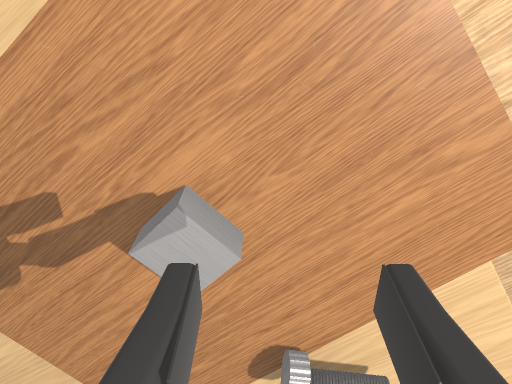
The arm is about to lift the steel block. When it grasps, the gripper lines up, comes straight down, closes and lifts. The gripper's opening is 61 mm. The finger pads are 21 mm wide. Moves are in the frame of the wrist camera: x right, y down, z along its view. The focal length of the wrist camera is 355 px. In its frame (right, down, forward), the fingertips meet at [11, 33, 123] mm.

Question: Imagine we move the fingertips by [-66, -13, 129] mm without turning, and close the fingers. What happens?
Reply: The fingers miss it, and close on air.
